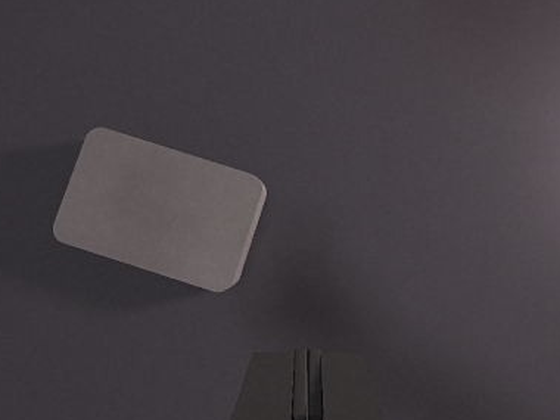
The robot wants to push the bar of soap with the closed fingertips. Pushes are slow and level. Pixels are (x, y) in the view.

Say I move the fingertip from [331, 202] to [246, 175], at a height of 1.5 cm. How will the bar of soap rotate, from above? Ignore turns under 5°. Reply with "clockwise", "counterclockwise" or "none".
counterclockwise
